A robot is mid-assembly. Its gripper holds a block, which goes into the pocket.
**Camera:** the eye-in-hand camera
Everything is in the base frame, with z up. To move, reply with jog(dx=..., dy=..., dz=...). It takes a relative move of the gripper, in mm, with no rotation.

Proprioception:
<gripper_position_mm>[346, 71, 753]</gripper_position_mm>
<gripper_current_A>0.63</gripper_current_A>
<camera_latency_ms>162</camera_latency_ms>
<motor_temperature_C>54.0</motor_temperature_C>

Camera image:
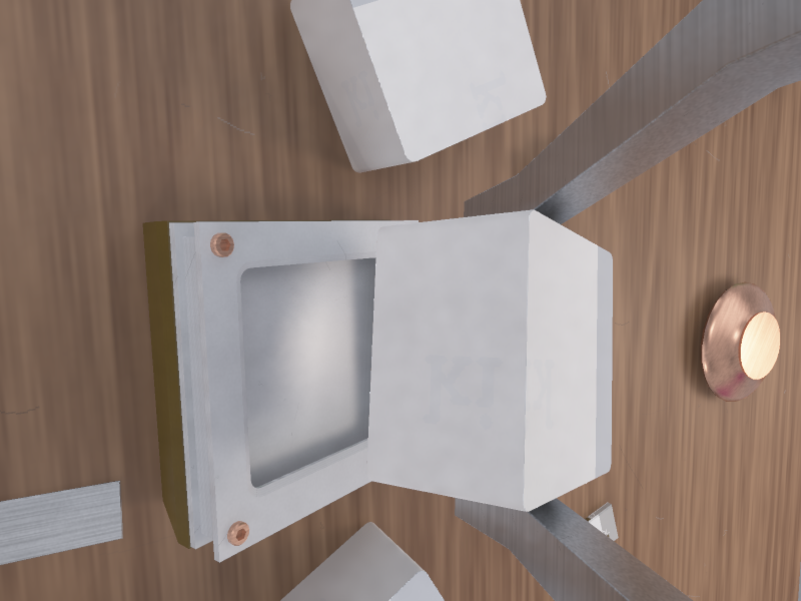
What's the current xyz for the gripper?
[346, 71, 753]
